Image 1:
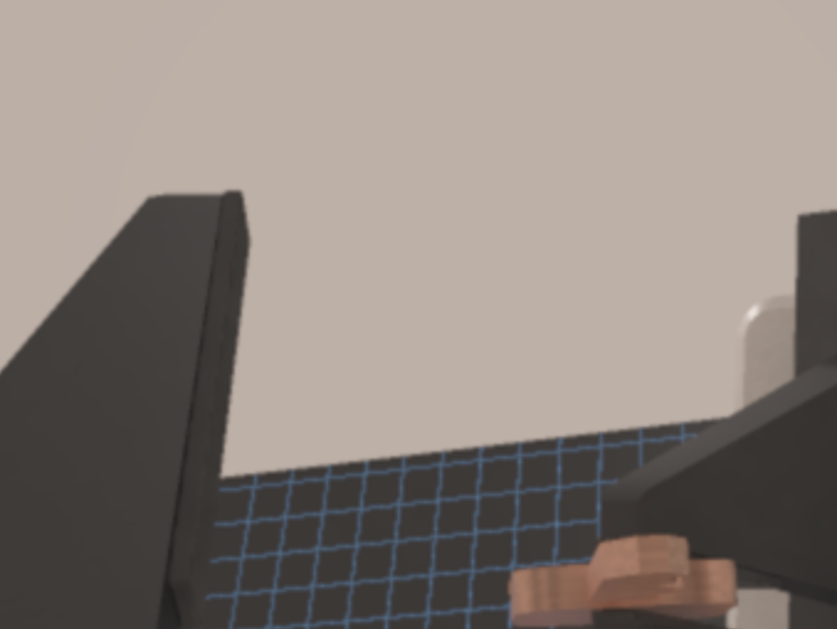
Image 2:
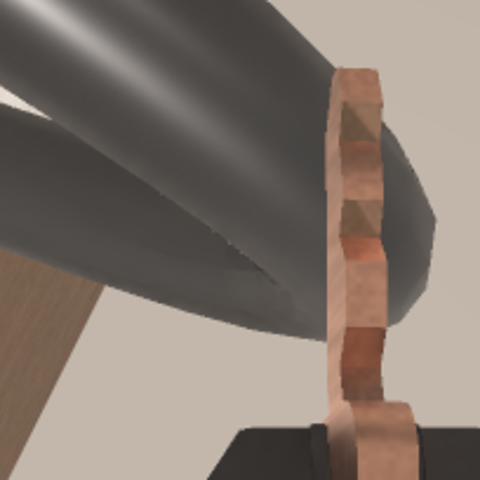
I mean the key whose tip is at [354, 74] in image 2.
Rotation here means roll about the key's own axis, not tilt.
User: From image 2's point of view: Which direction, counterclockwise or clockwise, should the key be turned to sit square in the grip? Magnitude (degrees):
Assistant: 6° counterclockwise
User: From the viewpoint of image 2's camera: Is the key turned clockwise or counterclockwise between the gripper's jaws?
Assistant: Clockwise
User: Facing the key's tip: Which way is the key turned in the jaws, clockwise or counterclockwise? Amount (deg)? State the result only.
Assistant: 6° counterclockwise
